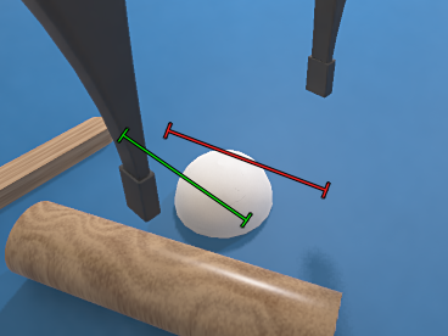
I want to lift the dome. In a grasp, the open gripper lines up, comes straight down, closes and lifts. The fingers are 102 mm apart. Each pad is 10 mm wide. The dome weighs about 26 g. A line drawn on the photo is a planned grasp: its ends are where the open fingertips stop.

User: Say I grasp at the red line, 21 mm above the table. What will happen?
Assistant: It slips out of the fingers as they lift.
